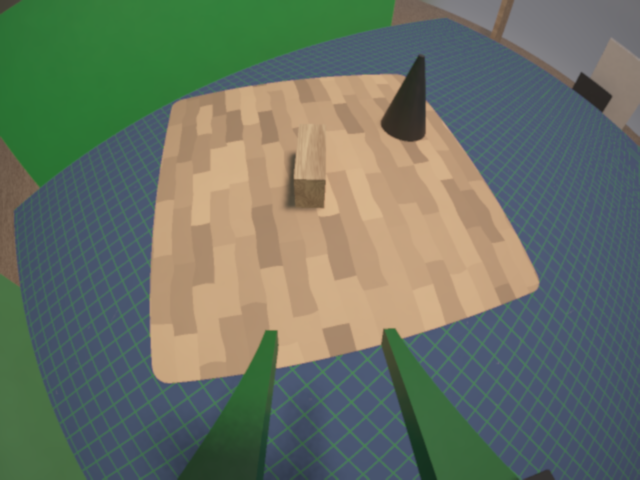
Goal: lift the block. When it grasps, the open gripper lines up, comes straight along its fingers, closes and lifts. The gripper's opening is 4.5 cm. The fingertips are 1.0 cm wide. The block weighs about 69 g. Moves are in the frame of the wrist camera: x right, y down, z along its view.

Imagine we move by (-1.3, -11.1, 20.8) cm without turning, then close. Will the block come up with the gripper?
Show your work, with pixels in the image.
Open fingertips: (292, 176) and (332, 177)
Their height above the table: 0.8 cm
Way in: clear.
The fingers overlap it by 5.2 cm from their tips.
Width at the pads: 2.9 cm
Once gripped, the pads press on it head-on.
Weight: about 69 g
Center of mass: (311, 164)
The pads can hold that.
Answer: Yes

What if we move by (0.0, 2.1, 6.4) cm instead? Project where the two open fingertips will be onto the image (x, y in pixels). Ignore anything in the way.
(292, 337) and (361, 336)

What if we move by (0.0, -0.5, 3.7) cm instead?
(286, 308) and (369, 307)

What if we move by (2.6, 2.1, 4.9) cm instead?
(333, 345) and (406, 342)

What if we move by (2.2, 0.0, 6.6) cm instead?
(326, 305) and (395, 304)

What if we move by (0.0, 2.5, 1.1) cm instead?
(282, 378) and (375, 376)

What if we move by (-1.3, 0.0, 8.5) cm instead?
(275, 299) and (339, 299)

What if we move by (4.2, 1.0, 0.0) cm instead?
(374, 357) and (465, 348)

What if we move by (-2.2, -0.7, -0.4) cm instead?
(224, 322) and (331, 323)
